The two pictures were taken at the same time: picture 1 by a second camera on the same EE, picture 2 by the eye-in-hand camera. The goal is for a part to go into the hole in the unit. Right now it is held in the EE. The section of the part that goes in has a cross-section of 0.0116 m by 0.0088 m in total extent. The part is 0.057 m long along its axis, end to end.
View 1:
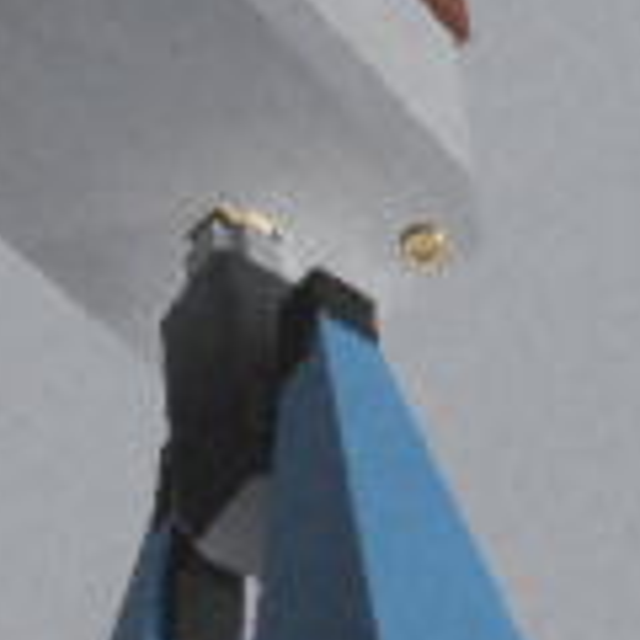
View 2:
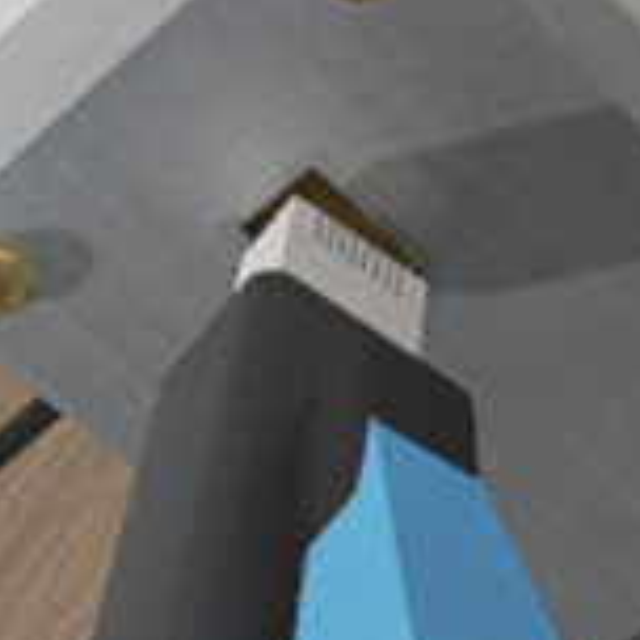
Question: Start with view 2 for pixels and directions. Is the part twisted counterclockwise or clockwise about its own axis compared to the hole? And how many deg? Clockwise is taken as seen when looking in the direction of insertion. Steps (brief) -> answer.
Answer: Across its tip, its midline runs from (269, 224) to (400, 312)
Matched to the hole, that would run from (280, 214) to (389, 321)
So it's rolled about 12° counterclockwise
=> 12° counterclockwise
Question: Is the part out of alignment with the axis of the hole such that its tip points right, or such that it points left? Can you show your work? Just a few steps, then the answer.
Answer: Tip at (335, 268)
30 mm back along its center line: (285, 533)
If it were straight, that would be at (358, 534)
The difference has a component of 73.2 px left
At about 15.98 px/mm, that's 73.2 / 15.98 = 4.6 mm
Its back end leans asin(4.6 / 30) = 9° that way, so its tip points right
=> Right
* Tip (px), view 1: (235, 256)
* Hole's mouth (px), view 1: (236, 249)
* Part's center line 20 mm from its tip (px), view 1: (248, 337)
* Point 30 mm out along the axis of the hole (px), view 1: (217, 375)
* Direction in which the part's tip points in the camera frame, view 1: [-0.13, -0.58, 0.81]
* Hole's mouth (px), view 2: (333, 249)
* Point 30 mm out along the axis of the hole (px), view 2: (356, 509)
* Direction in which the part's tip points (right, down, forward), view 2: [0.10, -0.65, 0.75]
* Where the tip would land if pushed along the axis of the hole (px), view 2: (334, 251)
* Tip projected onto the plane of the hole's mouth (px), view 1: (236, 248)
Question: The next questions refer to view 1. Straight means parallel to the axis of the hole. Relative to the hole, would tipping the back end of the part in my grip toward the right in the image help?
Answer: No
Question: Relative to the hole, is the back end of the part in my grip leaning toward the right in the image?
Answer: Yes
